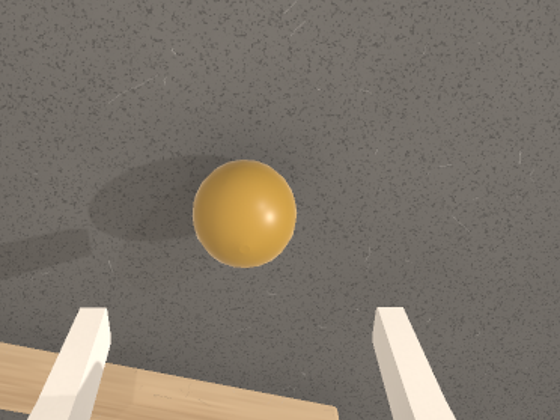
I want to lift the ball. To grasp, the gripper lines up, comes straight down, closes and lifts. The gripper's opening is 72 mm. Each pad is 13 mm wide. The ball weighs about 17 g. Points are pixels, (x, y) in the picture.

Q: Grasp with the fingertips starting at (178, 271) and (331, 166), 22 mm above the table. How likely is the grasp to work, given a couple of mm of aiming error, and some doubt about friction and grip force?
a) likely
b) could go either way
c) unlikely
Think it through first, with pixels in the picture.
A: Way in: clear.
The fingers overlap it by 16 mm from their tips.
Width at the pads: 36 mm
Once gripped, the pads press on it about 10° from head-on.
Weight: about 17 g
Center of mass: (244, 212), 3 mm horizontally from the middle of where it's gripped
The pads can hold that.
Answer: a
